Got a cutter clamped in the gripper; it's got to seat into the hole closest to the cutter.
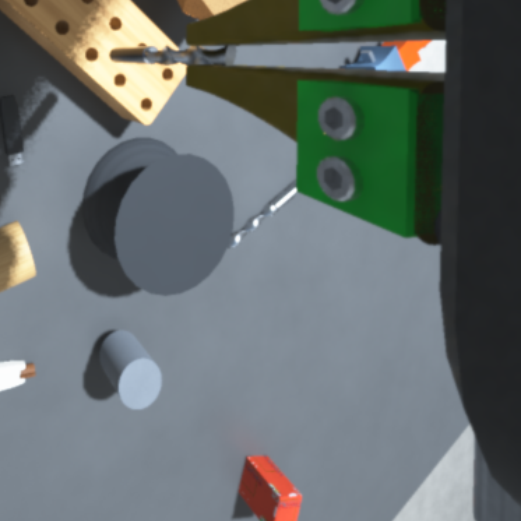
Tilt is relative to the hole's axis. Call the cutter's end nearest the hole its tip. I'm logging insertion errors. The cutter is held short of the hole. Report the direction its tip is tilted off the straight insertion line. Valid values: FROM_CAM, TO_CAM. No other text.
FROM_CAM

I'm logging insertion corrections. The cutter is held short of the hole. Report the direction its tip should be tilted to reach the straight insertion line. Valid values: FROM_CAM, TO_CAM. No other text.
TO_CAM
